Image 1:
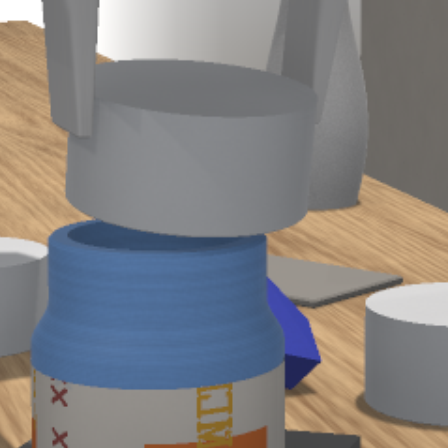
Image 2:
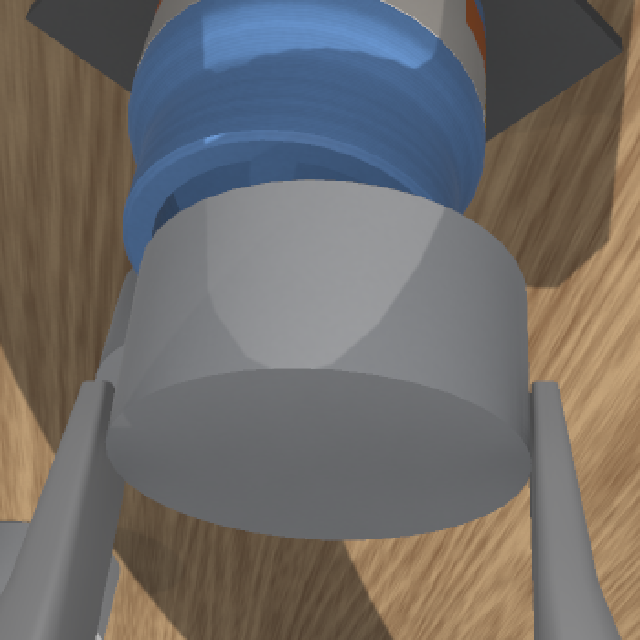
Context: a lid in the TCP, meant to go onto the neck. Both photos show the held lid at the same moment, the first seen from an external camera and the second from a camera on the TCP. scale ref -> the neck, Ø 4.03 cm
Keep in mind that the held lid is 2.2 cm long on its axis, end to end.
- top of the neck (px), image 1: (157, 233)
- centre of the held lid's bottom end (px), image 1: (187, 201)
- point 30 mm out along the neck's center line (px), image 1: (156, 71)
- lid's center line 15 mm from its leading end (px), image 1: (193, 122)
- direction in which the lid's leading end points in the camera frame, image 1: [-0.11, 0.95, 0.28]
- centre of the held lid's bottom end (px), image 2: (336, 297)
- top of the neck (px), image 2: (290, 261)
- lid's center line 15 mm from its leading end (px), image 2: (327, 411)
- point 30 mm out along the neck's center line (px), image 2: (256, 475)
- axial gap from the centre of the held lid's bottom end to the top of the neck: 6 mm
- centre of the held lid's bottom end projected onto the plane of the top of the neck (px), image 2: (340, 262)
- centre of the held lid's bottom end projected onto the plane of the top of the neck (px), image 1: (187, 230)
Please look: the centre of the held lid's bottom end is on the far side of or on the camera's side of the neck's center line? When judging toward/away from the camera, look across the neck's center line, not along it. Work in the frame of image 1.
far side
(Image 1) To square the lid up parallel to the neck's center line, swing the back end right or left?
left
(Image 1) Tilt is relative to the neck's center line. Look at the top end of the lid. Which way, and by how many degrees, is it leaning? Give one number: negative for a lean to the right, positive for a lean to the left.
-4.2°
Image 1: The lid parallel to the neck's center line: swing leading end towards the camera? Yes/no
yes
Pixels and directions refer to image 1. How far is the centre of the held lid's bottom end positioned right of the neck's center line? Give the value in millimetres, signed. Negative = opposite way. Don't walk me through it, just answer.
5
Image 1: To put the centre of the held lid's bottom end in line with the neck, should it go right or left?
left
